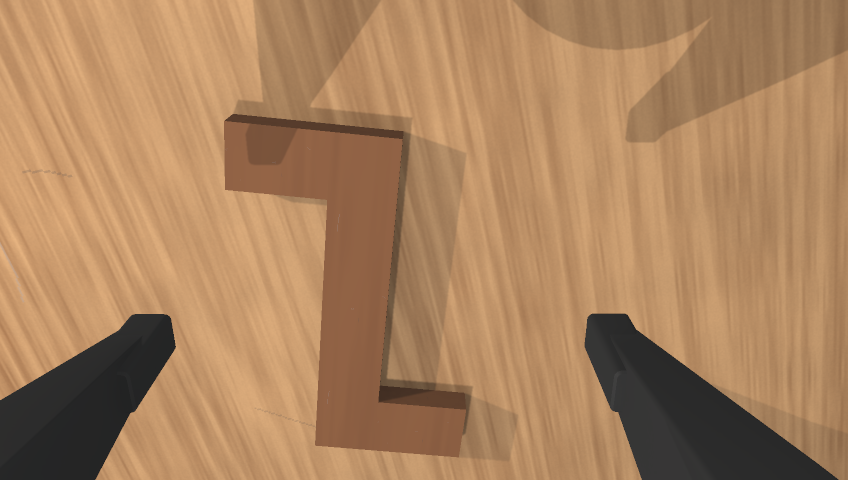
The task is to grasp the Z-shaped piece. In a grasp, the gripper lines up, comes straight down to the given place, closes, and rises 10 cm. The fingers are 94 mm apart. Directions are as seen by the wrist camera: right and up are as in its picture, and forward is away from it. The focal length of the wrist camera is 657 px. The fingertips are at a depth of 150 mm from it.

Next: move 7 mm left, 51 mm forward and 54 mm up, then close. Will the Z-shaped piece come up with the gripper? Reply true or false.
false

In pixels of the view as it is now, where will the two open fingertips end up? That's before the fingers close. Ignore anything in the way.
(215, 131) and (522, 131)

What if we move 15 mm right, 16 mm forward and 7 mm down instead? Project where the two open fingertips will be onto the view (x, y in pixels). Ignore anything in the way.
(255, 349) and (627, 348)

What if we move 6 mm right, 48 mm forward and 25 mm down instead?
(253, 392) and (565, 392)

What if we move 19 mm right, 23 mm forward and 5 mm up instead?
(279, 301) and (636, 300)

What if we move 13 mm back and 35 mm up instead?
(151, 170) and (600, 170)
